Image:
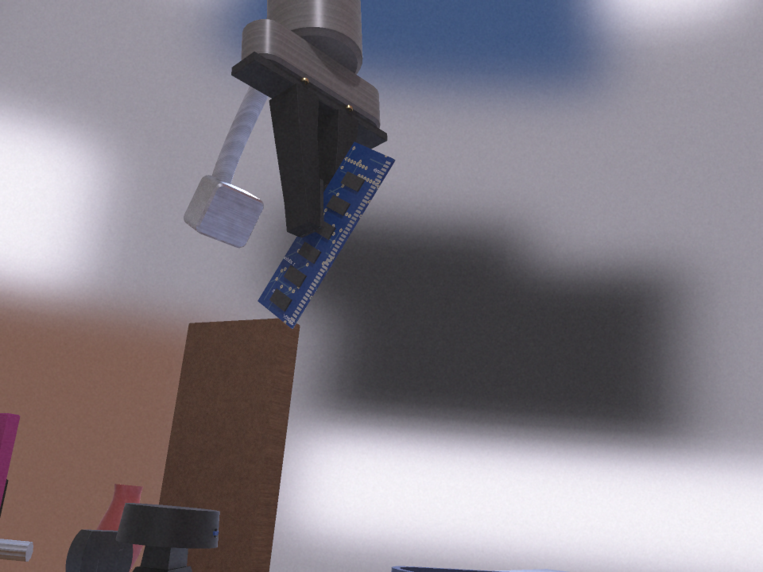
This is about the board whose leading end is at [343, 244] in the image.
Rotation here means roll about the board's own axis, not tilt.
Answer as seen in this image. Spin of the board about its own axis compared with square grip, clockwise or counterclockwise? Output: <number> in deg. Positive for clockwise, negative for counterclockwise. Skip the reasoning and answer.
+6
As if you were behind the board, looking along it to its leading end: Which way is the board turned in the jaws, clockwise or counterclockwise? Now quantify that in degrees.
counterclockwise, 6°
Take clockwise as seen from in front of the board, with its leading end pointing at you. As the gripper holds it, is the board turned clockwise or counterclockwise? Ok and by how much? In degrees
clockwise, 6°
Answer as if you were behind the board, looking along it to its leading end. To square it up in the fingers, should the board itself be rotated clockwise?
yes
